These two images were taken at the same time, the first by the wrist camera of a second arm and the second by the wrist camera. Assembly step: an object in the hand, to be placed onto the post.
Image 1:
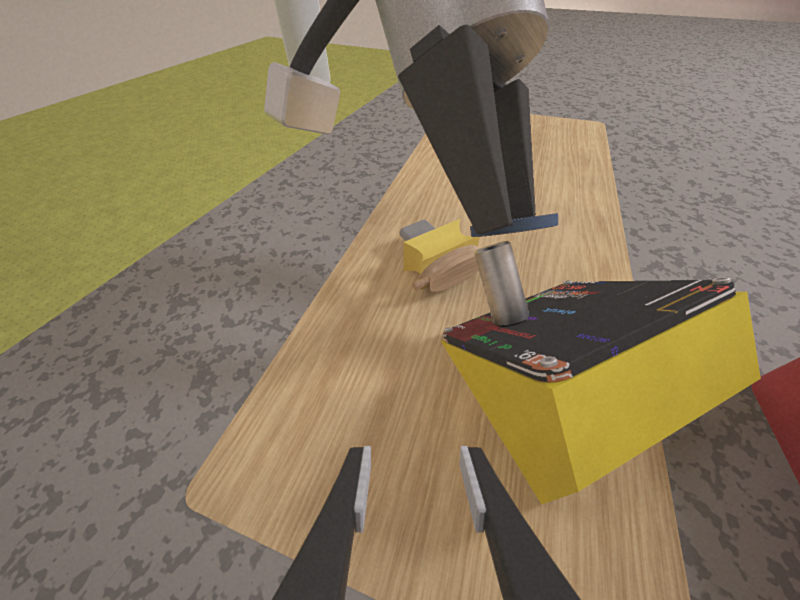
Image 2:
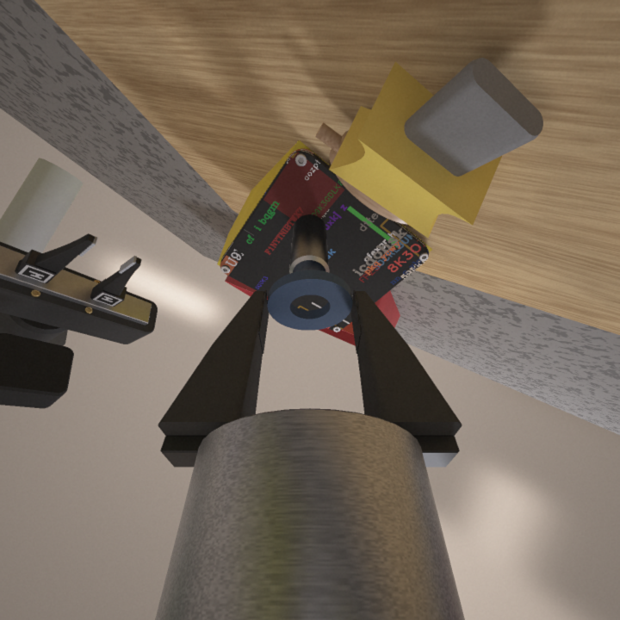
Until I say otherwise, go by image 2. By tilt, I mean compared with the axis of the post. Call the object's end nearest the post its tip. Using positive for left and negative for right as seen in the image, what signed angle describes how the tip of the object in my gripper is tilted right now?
2°
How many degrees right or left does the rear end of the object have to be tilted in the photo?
2° left.
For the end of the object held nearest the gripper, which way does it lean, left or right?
right
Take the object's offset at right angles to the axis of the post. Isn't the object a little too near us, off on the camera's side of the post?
No
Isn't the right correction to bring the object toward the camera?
Yes
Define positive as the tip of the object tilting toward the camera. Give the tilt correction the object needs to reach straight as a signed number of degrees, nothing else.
-10
